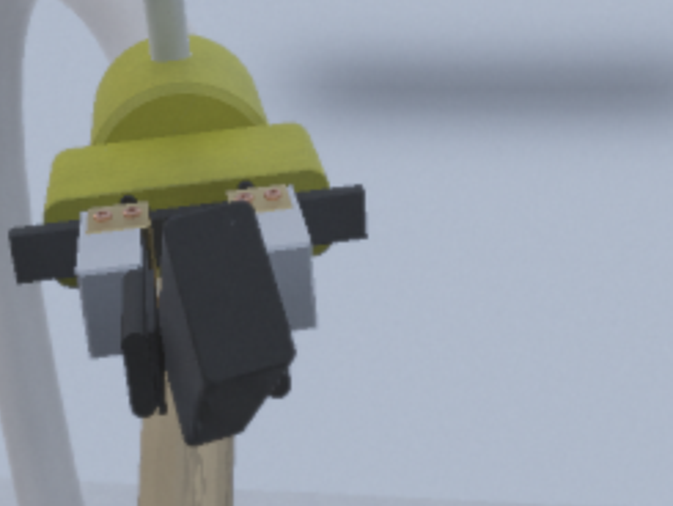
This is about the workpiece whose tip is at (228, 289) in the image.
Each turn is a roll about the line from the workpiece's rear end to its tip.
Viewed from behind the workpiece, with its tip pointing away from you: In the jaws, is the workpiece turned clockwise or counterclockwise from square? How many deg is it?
clockwise, 8°
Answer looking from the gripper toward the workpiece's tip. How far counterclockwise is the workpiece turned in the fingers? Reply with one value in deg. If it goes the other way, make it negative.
-8
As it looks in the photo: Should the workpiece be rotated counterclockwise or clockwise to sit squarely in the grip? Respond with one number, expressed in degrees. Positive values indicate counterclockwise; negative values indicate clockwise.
-8
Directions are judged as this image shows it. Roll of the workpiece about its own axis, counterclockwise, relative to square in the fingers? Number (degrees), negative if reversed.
8
